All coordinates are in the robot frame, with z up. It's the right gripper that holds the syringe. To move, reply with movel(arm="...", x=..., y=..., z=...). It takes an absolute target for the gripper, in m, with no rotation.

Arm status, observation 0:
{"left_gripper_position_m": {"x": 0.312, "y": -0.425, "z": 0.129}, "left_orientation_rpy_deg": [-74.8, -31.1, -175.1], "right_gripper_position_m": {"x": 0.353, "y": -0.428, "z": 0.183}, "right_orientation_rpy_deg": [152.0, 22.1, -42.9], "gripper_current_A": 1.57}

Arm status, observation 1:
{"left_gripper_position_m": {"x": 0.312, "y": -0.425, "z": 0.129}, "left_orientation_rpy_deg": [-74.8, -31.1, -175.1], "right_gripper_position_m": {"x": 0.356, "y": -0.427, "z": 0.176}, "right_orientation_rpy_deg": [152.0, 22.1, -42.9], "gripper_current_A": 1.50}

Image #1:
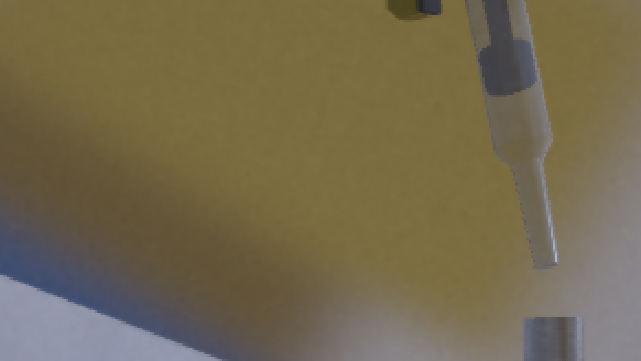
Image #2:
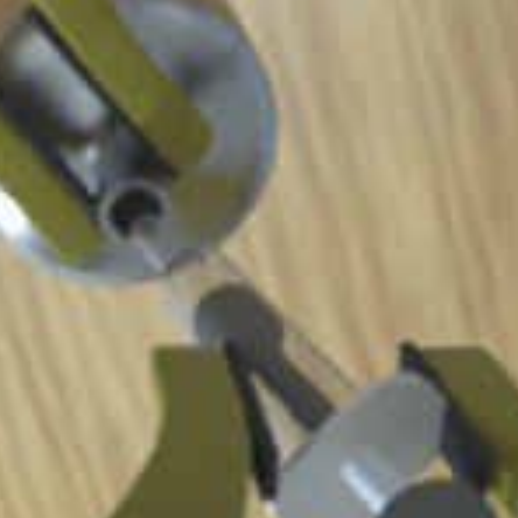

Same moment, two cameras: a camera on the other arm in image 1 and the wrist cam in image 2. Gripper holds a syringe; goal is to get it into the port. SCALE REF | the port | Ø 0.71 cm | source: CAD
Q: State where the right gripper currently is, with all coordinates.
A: {"x": 0.356, "y": -0.427, "z": 0.176}

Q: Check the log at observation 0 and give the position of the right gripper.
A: {"x": 0.353, "y": -0.428, "z": 0.183}

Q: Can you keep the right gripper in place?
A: movel(arm="right", x=0.356, y=-0.427, z=0.176)
